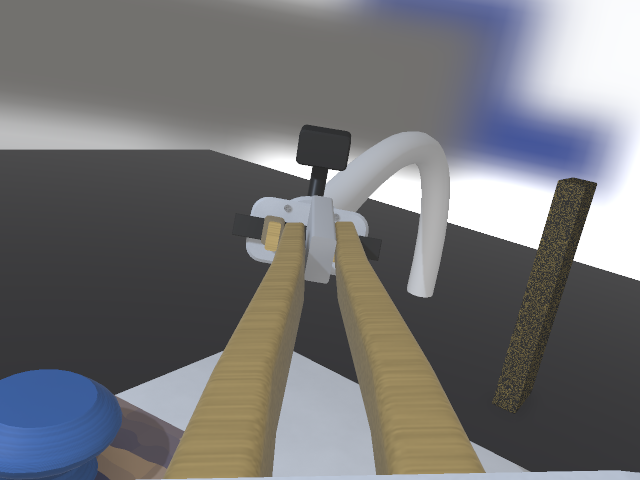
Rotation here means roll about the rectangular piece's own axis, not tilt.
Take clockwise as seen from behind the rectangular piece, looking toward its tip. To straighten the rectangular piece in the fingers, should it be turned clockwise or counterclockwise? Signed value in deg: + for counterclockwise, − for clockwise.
11.2
